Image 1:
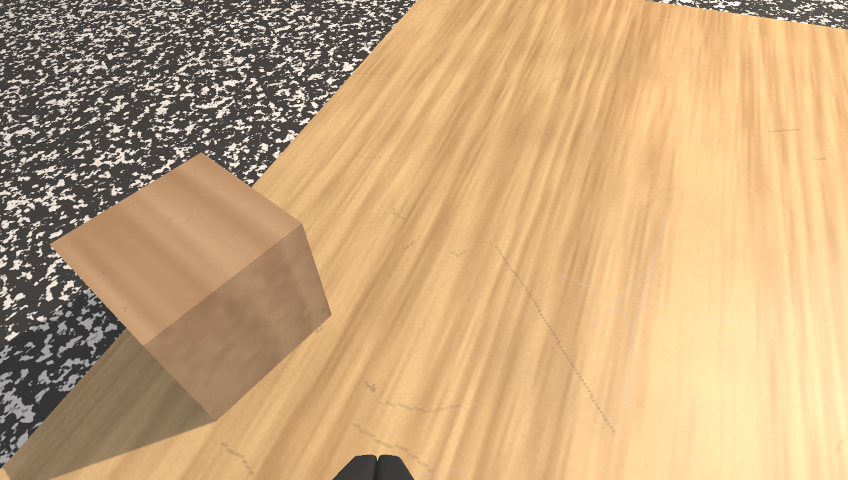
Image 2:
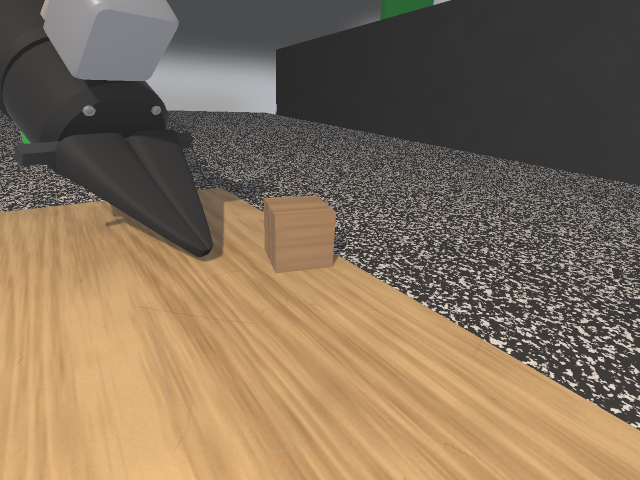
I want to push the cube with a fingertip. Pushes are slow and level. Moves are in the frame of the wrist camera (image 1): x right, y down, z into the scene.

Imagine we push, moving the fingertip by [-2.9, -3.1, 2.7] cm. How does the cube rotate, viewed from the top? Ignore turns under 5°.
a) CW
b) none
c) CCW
c

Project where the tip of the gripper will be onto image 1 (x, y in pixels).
[256, 268]

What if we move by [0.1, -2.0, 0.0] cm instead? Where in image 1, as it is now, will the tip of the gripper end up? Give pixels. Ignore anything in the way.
[387, 345]
